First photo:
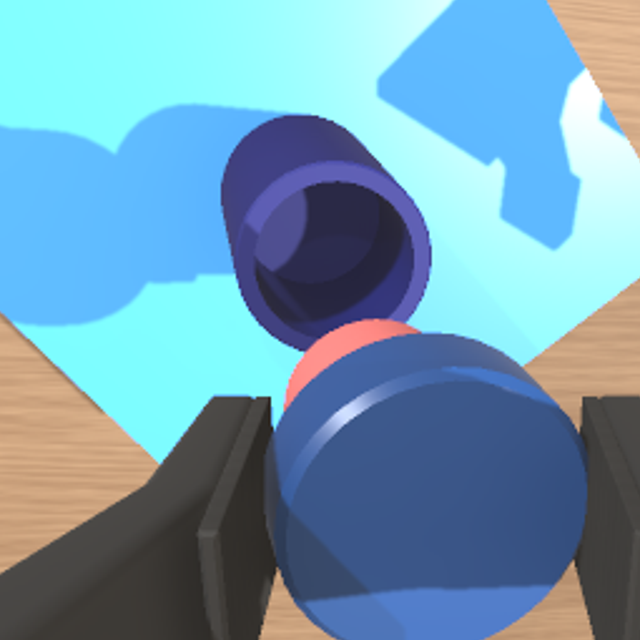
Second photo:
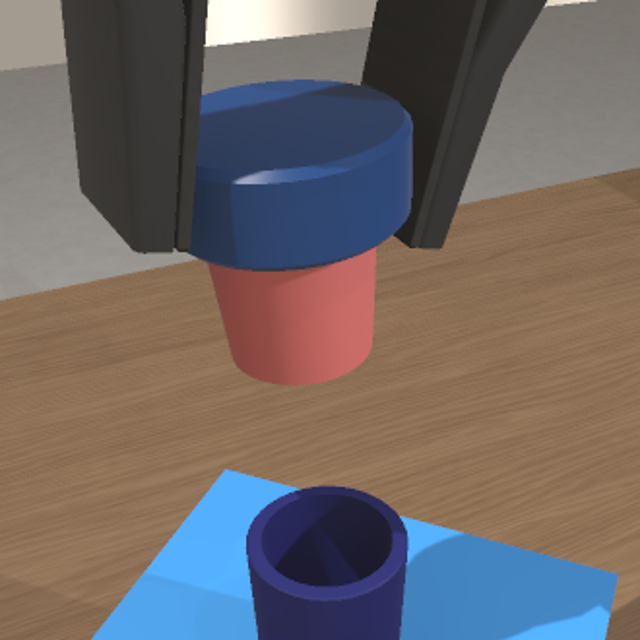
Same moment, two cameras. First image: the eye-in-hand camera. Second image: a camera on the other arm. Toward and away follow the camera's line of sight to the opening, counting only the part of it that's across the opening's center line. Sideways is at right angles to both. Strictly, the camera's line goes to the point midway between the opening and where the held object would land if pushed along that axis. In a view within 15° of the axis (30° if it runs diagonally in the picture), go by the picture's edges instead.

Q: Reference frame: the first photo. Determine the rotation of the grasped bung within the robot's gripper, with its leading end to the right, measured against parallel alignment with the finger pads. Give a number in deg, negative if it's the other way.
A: -16
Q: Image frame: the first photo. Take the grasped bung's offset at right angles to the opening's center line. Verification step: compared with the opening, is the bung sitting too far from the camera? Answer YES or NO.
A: YES
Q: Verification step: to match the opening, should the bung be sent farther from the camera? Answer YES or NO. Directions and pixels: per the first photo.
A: NO
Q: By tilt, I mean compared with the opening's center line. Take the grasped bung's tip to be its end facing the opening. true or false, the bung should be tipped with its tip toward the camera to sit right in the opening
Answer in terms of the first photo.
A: false
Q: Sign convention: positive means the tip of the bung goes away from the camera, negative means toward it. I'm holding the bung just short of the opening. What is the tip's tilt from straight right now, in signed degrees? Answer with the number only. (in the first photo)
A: -2
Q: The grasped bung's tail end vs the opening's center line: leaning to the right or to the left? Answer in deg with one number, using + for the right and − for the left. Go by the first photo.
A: 3
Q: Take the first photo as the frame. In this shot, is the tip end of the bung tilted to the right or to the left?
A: It's tilted to the left.
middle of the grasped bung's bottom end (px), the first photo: (371, 403)
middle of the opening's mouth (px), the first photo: (335, 263)
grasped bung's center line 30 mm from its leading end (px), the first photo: (437, 519)
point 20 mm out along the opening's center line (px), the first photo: (356, 304)
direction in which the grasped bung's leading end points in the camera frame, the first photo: [-0.27, -0.47, 0.84]
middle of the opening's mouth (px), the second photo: (327, 537)
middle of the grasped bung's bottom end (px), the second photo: (301, 344)
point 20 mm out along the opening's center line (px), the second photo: (325, 452)
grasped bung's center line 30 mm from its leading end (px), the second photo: (279, 134)
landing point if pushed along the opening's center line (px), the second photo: (309, 511)
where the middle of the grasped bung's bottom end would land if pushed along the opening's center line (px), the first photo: (332, 313)
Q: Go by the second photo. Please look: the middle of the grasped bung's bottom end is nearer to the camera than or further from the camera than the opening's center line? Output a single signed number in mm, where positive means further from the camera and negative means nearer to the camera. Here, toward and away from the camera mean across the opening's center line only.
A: 7
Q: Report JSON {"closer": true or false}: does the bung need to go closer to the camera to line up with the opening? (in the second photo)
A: {"closer": true}
